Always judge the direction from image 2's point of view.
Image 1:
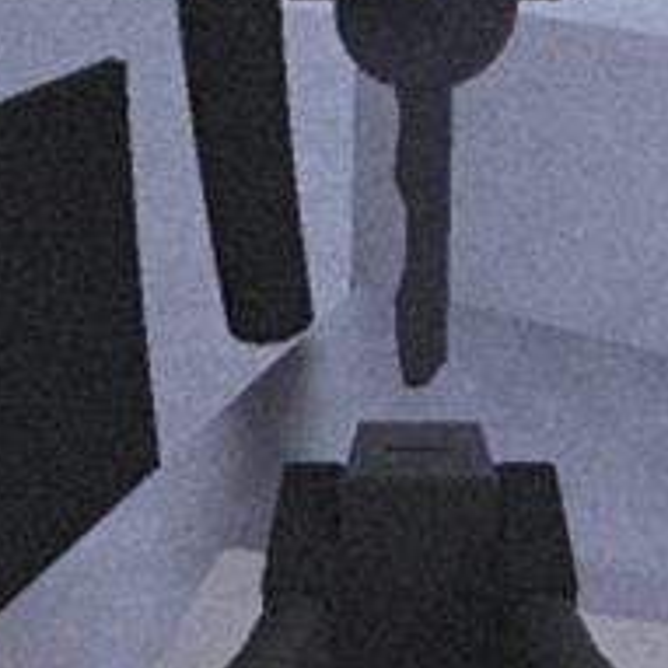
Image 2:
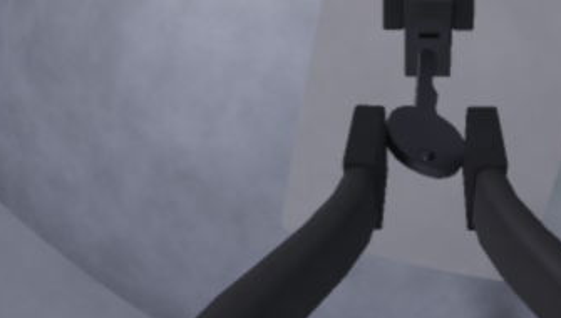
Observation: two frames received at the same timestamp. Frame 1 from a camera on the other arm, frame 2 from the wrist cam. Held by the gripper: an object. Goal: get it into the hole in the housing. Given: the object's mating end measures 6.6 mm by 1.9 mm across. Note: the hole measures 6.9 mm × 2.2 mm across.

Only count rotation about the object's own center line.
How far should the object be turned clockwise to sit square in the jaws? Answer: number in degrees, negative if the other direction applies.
-26
